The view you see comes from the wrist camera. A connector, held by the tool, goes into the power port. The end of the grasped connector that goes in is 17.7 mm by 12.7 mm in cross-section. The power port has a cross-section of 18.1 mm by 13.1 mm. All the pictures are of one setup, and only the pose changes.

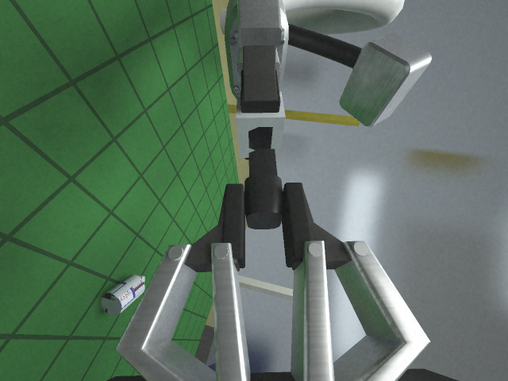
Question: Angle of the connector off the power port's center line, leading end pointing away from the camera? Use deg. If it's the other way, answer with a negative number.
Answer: 0
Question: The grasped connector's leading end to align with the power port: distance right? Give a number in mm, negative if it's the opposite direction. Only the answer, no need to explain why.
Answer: 0.0
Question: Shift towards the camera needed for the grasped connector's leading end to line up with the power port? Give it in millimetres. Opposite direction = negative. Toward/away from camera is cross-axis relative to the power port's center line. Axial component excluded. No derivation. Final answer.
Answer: 0.0
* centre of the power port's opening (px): [260, 139]
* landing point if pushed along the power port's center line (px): [260, 139]

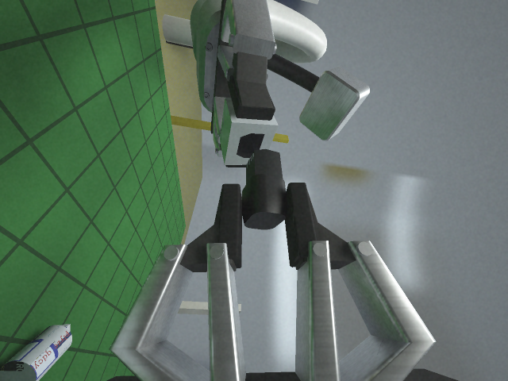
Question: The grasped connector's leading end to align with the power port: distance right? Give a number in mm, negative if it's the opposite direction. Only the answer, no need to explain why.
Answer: -3.7
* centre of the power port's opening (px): [249, 146]
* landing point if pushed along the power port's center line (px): [255, 144]

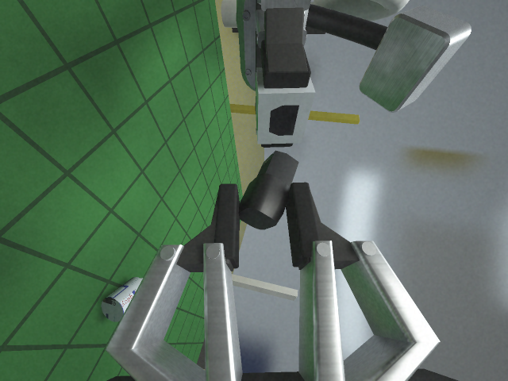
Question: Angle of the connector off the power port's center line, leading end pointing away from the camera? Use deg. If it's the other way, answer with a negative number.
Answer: 6
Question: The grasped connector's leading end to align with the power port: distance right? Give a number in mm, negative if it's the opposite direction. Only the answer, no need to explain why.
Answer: 4.8
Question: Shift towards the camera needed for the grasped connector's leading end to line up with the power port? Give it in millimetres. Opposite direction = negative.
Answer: 13.9
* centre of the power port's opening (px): [282, 121]
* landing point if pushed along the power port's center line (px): [276, 143]

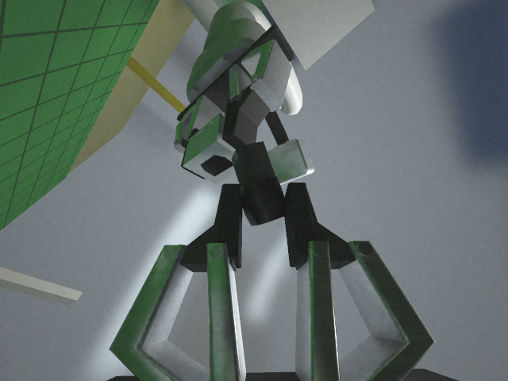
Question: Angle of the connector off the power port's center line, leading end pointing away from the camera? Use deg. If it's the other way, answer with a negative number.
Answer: -22
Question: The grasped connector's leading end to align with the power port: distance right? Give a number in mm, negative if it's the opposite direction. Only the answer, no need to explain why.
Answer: -14.9
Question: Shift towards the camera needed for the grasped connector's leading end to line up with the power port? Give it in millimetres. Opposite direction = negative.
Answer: -20.8
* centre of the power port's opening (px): [216, 165]
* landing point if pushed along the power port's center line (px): [245, 141]
